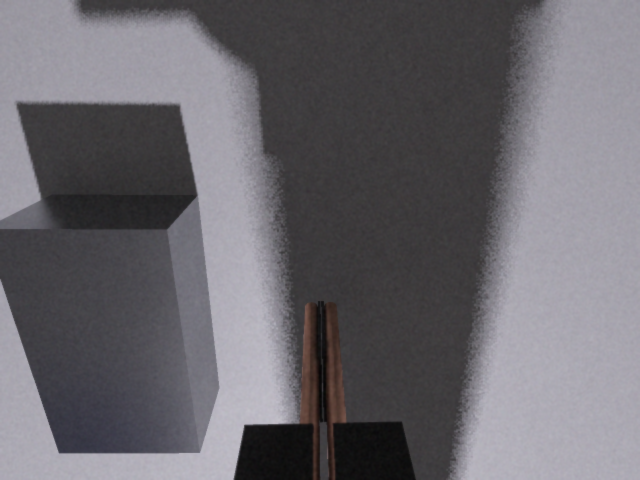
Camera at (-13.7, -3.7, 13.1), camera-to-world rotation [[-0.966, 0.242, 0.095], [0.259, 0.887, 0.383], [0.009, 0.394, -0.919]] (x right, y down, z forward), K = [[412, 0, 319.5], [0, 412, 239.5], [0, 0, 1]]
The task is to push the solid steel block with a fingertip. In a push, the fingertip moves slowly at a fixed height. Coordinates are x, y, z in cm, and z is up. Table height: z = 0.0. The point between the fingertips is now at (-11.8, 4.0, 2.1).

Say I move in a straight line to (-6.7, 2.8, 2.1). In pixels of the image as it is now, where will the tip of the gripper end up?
(157, 337)

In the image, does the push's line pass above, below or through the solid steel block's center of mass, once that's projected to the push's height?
Through it

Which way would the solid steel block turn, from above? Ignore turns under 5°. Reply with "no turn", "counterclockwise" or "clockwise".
no turn

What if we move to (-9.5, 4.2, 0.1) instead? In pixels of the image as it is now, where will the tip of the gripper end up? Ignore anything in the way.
(263, 316)
